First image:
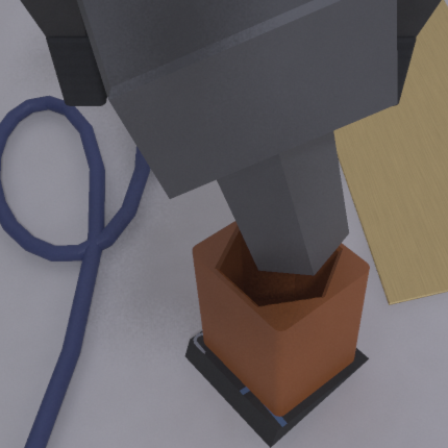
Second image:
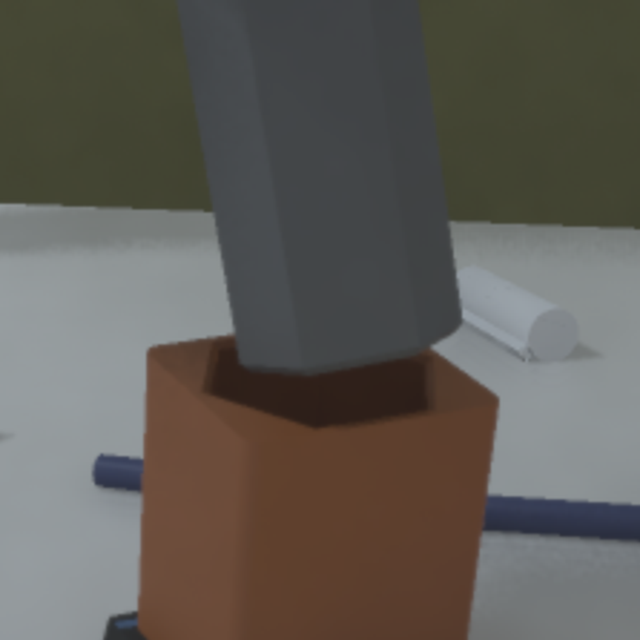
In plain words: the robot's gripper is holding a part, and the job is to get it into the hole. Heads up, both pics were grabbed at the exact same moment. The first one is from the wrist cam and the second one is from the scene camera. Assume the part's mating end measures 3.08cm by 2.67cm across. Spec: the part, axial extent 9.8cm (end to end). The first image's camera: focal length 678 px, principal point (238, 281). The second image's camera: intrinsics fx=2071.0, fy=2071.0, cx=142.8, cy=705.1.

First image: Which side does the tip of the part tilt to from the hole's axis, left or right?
Right
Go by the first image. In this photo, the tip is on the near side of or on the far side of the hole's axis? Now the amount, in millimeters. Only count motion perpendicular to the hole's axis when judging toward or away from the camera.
Far side, 5 mm
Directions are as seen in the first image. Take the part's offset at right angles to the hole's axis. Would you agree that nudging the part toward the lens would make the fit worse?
No
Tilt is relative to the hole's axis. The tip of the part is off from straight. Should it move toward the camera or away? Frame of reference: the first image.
toward
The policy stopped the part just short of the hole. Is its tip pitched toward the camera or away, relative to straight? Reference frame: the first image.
Its tip is pitched away from the camera.
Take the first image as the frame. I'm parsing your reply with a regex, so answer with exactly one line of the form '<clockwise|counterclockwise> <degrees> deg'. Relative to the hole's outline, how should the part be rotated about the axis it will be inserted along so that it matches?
counterclockwise 23 deg
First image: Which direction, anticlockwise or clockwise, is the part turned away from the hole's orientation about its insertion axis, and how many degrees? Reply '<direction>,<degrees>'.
clockwise,23
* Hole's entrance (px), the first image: (279, 258)
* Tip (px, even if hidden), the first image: (294, 231)
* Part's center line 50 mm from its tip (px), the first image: (261, 125)
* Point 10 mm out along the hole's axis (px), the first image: (279, 233)
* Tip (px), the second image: (352, 352)
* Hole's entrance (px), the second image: (320, 374)
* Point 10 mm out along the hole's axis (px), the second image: (325, 306)
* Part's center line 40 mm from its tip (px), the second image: (305, 50)
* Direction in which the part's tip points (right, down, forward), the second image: [0.19, 0.94, 0.30]
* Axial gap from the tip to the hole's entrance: 6 mm
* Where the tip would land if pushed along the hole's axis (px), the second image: (349, 391)
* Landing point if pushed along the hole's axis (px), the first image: (294, 245)
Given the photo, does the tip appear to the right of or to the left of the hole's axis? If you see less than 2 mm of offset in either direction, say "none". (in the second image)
Right
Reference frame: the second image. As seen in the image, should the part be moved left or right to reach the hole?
Left
